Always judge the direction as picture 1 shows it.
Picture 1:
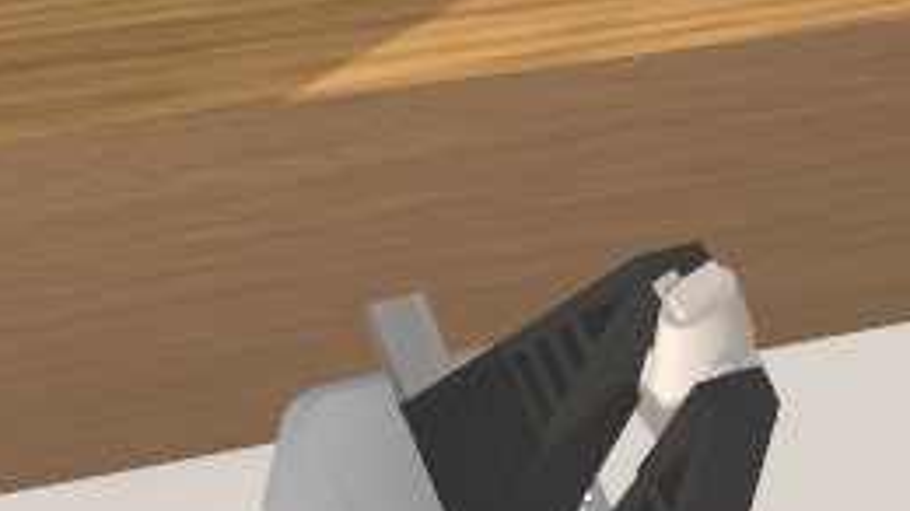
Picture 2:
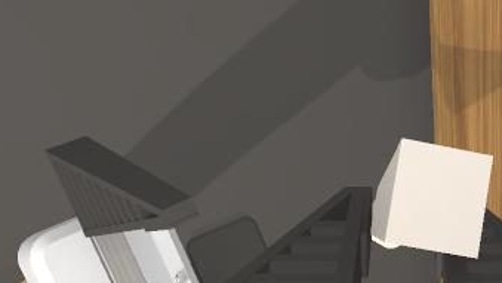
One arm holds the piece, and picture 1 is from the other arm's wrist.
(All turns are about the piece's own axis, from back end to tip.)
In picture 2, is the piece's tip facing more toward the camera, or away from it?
Away
